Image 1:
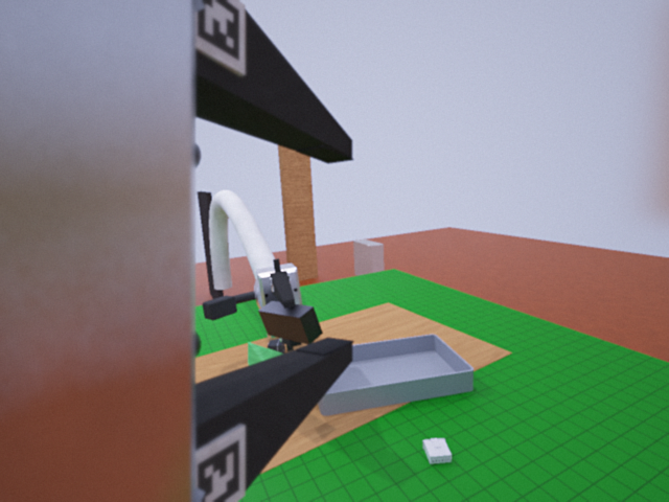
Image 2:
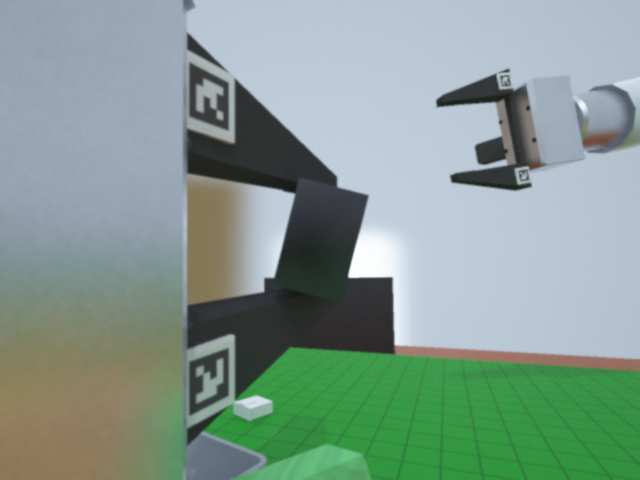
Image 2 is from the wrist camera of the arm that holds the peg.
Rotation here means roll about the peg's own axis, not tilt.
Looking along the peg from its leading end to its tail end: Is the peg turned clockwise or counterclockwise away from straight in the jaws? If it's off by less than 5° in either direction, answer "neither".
Counterclockwise
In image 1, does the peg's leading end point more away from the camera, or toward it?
Toward
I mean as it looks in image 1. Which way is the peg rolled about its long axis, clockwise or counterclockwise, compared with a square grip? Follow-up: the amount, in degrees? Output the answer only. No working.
Counterclockwise, 14°
